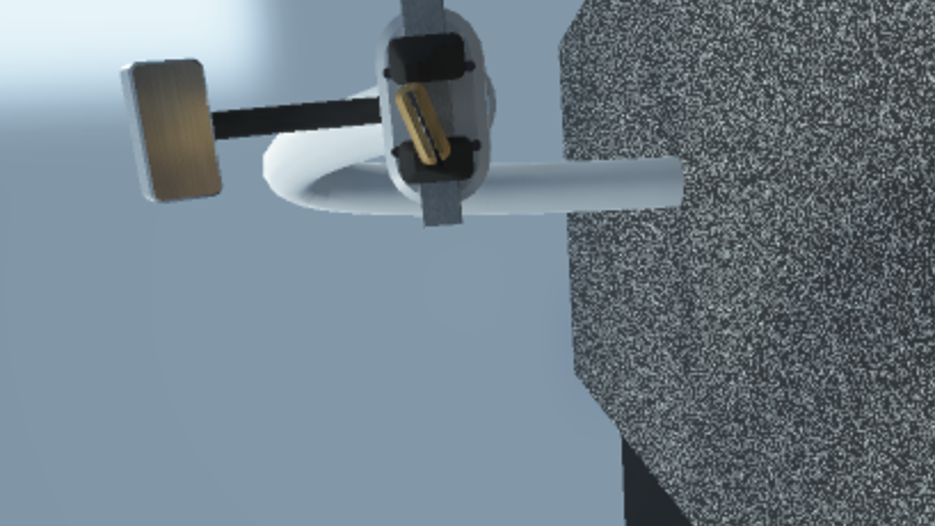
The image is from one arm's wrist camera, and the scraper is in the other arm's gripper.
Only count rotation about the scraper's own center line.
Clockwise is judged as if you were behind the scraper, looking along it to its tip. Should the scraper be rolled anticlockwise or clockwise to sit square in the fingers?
anticlockwise
